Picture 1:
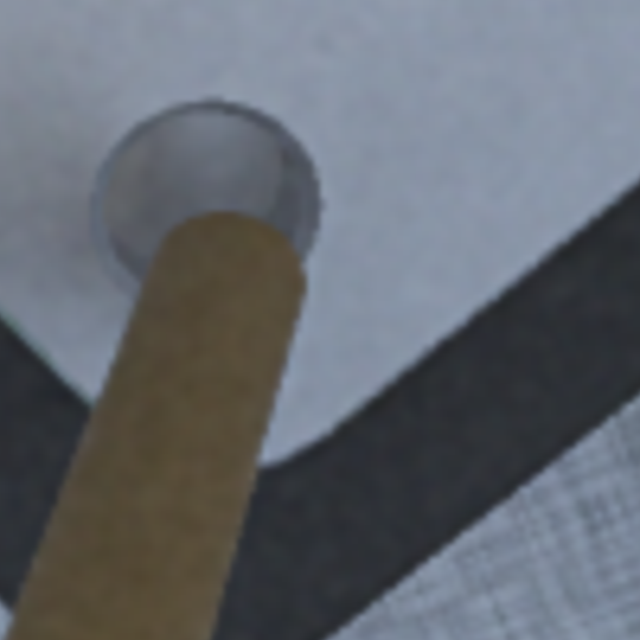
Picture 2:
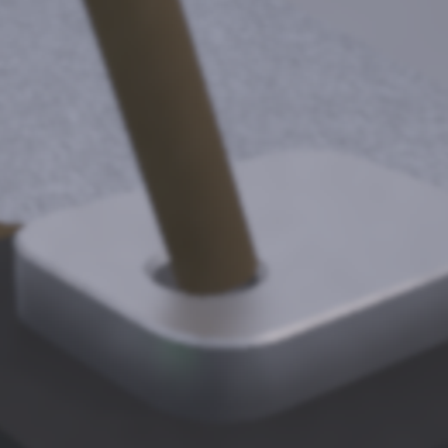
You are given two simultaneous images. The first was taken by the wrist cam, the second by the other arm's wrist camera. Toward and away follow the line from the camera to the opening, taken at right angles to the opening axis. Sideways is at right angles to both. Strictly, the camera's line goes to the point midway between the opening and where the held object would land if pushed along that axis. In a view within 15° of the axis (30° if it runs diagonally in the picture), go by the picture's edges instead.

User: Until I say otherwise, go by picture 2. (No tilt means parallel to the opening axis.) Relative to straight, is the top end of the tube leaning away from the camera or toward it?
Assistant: It leans 8 degrees toward the camera.

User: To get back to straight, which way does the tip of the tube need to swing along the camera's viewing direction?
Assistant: Toward the camera

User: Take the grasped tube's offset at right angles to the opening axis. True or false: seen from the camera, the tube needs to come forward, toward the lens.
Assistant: False

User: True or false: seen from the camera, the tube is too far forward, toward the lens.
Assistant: True
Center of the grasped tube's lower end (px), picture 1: (227, 281)
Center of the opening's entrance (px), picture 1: (204, 211)
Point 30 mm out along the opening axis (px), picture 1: (264, 333)
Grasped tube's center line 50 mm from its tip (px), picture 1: (119, 603)
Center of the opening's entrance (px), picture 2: (206, 269)
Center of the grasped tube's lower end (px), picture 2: (217, 271)
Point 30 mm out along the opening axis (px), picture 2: (211, 76)
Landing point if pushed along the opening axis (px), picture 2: (216, 284)
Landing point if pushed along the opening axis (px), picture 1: (223, 273)

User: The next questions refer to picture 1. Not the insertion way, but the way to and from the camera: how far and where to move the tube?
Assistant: 5.6 mm closer to the camera

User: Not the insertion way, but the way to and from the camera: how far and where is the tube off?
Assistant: 5.6 mm too far from the camera
